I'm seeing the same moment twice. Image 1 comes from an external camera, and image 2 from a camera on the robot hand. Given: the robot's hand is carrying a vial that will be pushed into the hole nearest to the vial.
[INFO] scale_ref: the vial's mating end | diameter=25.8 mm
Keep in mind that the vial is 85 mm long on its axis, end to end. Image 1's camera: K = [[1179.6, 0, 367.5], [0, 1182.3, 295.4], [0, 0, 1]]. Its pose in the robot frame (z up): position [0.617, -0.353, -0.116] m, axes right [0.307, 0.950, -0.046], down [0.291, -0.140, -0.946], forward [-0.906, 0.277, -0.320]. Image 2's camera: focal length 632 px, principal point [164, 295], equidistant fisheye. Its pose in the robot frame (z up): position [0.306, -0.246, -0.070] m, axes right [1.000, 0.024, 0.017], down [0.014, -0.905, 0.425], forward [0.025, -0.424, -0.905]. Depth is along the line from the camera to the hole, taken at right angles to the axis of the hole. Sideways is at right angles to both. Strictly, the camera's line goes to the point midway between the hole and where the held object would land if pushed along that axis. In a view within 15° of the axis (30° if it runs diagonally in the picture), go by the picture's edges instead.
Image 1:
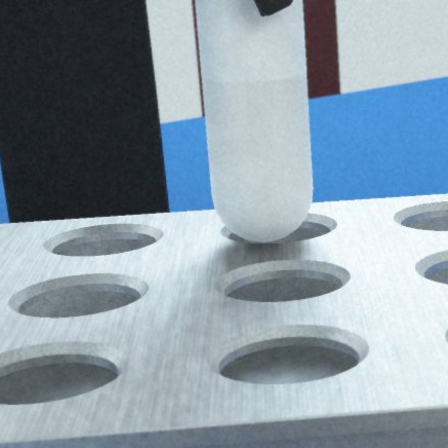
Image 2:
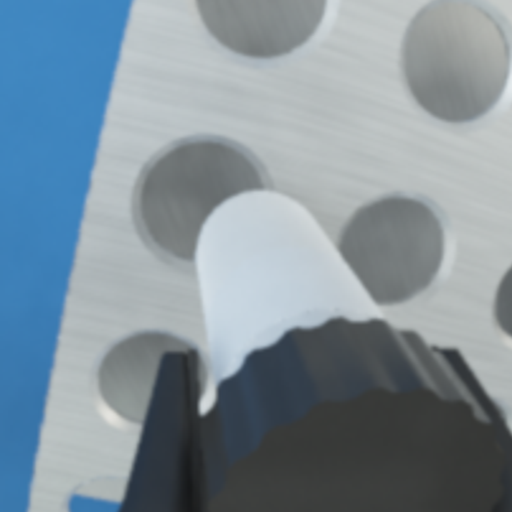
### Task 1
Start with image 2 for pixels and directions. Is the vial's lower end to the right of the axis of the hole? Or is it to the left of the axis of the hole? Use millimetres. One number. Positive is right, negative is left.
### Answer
+7.8

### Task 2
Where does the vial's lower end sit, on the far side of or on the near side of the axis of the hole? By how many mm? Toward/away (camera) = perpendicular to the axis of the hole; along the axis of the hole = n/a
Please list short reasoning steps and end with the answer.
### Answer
Image 2: tip at [252, 234], hole at [204, 206]
Image 1: tip at [265, 239], hole at [279, 227]
Let g be the gap along the axis, d the offset away from image 2's camera, and s the offset to the right in image 2
s ≈ 7.8 mm
In image 2 it looks 8.6 mm out along the axis: 0.3 g + 0.95 d - 0.09 s = 8.6
In image 1 it looks -2.9 mm out along the axis: 0.97 g - 0.15 d - 0.21 s = -2.9
Solving: g = 0.2 mm, d = 9.7 mm
=> Far side, 9.7 mm
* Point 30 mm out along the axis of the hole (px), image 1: [271, 115]
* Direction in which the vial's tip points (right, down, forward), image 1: [0.04, 0.95, 0.31]
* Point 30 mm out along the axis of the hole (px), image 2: [217, 258]
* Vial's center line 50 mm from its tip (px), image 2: [298, 348]
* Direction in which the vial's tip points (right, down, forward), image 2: [-0.01, -0.42, 0.91]
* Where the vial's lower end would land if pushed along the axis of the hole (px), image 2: [252, 234]
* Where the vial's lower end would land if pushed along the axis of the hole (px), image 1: [265, 240]
